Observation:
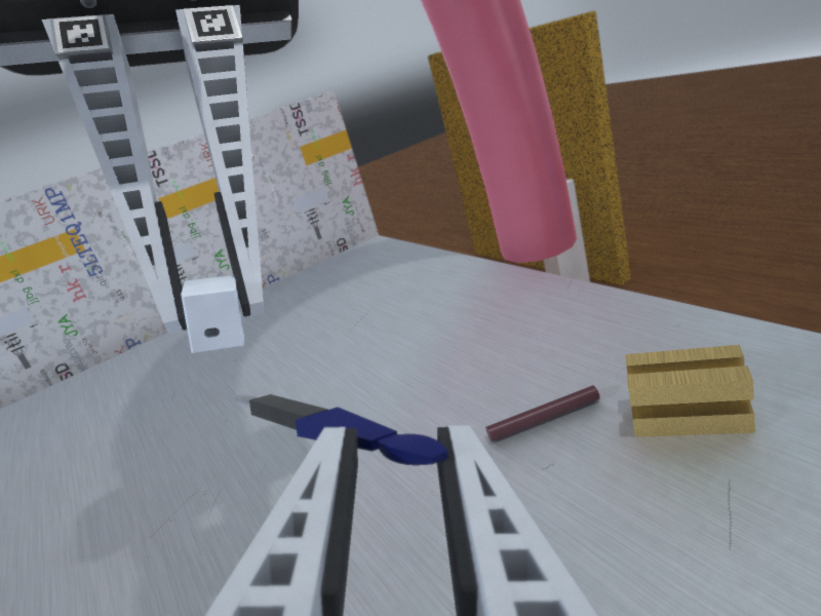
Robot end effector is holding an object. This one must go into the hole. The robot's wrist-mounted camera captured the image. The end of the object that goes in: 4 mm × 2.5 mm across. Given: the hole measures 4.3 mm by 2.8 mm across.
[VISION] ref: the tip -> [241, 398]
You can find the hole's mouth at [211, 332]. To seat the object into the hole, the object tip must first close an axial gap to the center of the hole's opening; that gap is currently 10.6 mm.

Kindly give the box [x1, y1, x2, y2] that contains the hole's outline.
[204, 327, 219, 337]
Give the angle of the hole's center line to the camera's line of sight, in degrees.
18
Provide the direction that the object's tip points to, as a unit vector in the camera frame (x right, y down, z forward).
[-0.63, -0.01, 0.78]
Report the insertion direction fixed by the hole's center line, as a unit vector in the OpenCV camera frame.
[-0.28, -0.28, 0.92]
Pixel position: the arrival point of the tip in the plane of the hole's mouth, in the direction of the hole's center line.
[240, 383]
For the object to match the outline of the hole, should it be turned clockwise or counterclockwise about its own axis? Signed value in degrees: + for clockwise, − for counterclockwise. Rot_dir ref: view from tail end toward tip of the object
-3
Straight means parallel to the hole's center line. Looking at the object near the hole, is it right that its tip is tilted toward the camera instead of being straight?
No
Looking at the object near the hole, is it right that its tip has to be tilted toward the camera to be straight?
Yes
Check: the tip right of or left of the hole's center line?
Right
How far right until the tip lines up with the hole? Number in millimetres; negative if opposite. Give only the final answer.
-7.9
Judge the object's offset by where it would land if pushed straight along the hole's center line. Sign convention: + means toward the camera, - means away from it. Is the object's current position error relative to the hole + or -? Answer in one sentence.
The error is -.
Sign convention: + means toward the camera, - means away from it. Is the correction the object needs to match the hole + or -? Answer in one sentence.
The correction is +.
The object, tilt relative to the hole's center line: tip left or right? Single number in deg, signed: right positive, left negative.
-22
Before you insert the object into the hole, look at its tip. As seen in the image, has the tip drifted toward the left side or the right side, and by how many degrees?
The left side, 22 degrees
